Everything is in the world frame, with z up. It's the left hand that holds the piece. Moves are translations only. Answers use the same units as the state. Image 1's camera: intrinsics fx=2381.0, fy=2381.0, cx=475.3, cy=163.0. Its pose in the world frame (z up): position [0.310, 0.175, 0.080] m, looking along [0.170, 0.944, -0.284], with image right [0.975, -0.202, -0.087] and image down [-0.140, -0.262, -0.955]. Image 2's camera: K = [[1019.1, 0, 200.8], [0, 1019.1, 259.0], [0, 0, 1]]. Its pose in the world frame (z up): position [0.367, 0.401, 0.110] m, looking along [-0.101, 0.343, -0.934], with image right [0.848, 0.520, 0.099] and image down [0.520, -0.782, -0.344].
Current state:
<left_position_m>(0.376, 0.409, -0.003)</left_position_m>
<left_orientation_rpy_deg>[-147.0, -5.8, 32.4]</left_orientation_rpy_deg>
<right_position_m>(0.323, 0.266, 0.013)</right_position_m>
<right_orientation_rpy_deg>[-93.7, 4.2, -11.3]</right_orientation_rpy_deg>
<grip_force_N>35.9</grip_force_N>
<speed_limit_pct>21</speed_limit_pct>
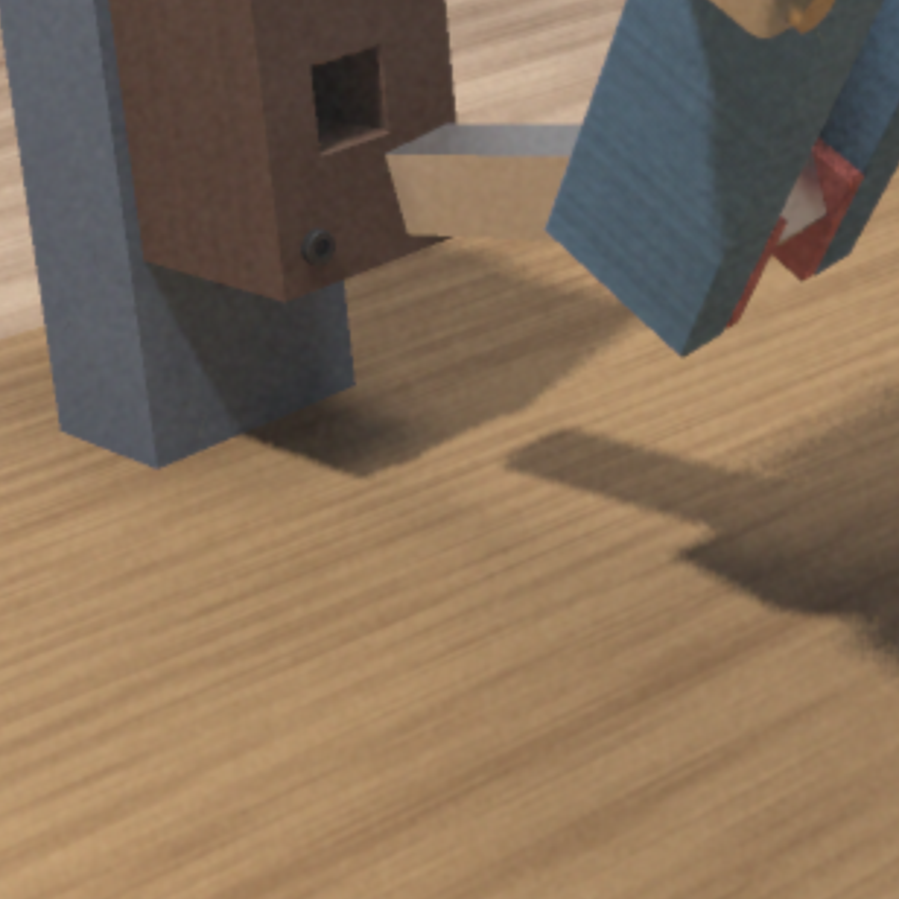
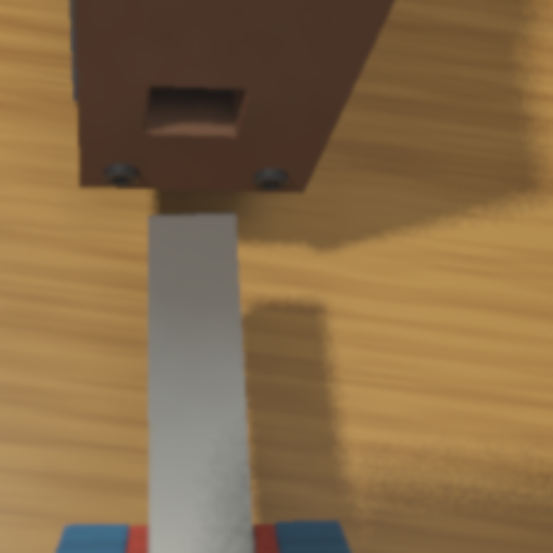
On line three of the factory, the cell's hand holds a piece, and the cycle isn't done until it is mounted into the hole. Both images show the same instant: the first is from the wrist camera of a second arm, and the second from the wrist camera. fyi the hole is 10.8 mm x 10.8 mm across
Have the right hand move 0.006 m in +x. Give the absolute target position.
(0.329, 0.266, 0.013)
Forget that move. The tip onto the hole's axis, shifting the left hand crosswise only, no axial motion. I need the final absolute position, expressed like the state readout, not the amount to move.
(0.376, 0.409, 0.005)
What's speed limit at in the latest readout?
21%
